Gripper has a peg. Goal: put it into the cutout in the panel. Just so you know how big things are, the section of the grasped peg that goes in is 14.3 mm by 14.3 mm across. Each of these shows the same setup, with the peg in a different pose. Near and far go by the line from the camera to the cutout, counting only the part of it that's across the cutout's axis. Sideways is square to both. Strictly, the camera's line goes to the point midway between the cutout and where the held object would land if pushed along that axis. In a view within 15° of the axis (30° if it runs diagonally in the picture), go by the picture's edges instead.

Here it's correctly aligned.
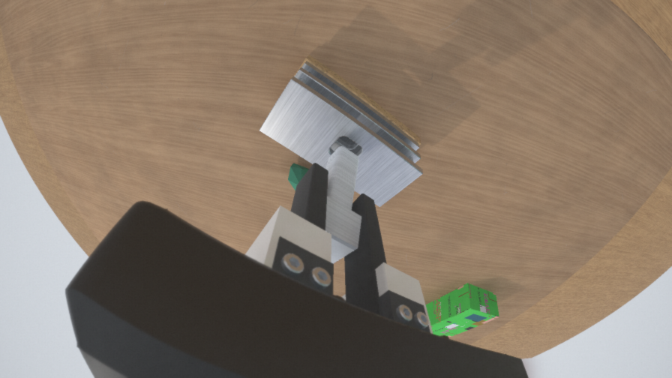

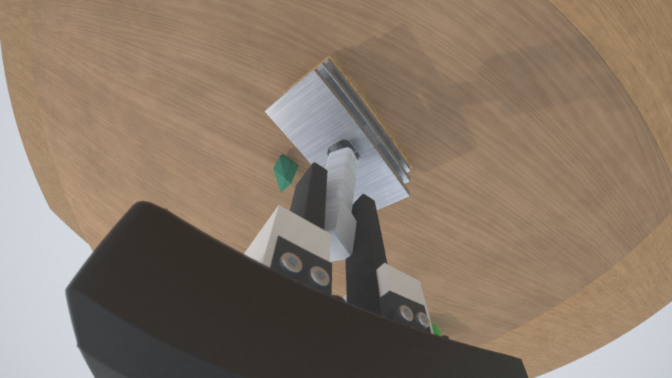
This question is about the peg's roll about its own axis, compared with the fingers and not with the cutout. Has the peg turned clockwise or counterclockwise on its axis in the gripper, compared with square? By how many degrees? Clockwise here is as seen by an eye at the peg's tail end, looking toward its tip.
clockwise, 29 deg

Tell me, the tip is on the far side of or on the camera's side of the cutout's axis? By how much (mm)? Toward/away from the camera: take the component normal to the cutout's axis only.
camera's side, 2 mm
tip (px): (344, 159)

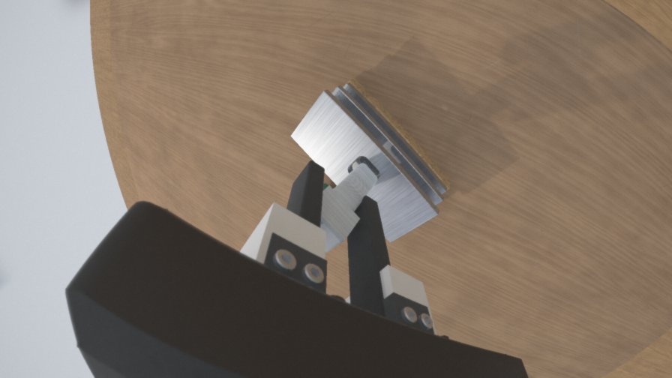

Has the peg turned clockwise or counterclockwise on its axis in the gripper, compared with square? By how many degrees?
clockwise, 3 deg

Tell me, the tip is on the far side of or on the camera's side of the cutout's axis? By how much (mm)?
far side, 1 mm
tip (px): (363, 177)

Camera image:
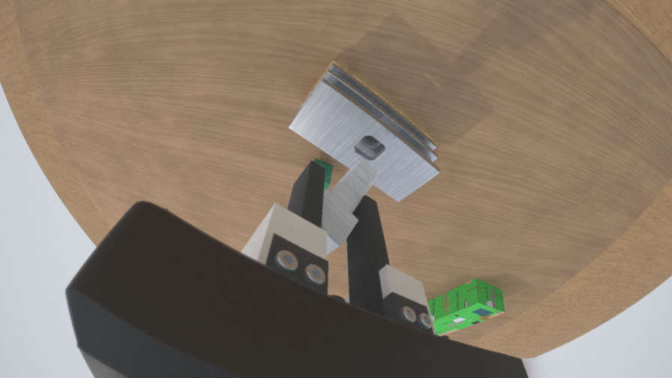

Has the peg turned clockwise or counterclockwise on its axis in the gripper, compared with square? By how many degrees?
0 deg

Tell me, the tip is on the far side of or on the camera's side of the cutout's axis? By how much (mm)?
far side, 2 mm
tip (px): (363, 173)

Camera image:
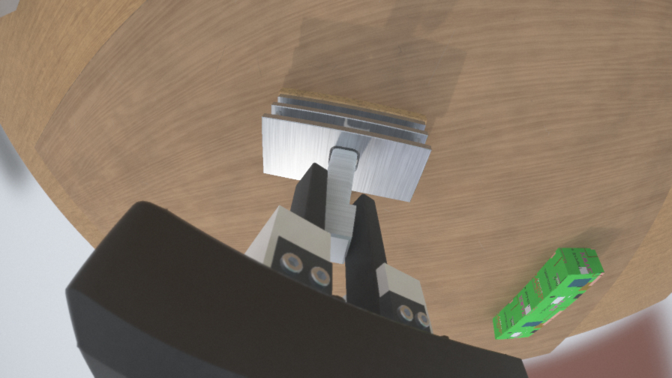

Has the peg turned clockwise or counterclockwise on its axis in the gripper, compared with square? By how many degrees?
counterclockwise, 28 deg

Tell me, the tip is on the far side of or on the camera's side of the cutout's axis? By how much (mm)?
0 mm
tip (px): (343, 159)

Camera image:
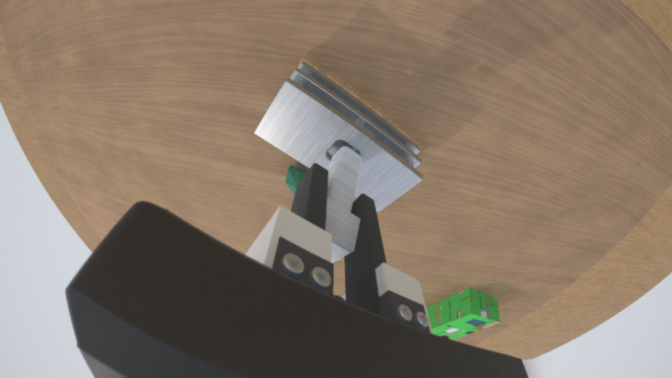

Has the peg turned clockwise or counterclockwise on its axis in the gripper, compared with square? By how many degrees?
0 deg

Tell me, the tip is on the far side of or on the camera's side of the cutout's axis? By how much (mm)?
far side, 1 mm
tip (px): (347, 158)

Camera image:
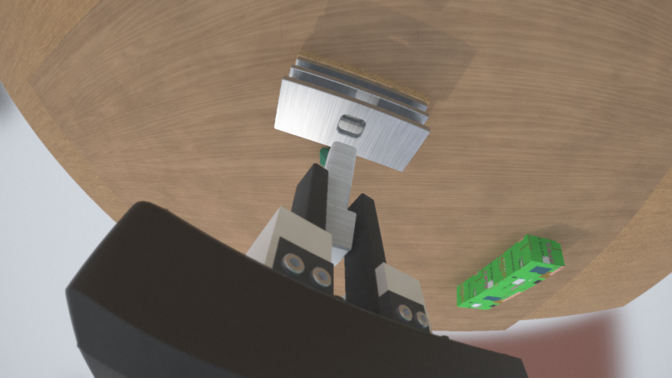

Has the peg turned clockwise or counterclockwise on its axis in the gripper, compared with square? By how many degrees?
counterclockwise, 16 deg

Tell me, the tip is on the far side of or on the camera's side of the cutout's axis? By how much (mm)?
camera's side, 3 mm
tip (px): (342, 152)

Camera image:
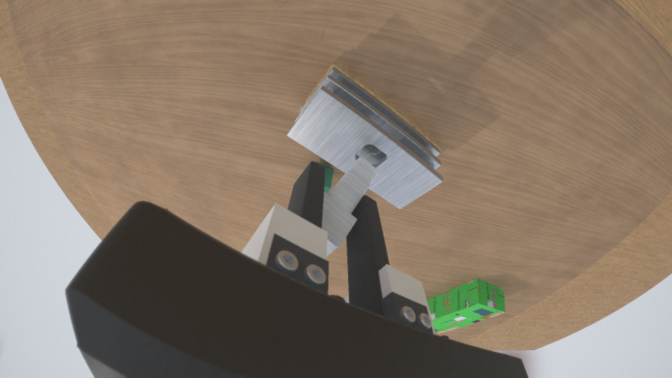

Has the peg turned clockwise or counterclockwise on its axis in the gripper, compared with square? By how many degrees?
counterclockwise, 6 deg

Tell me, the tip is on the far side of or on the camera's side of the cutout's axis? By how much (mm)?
camera's side, 1 mm
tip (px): (363, 171)
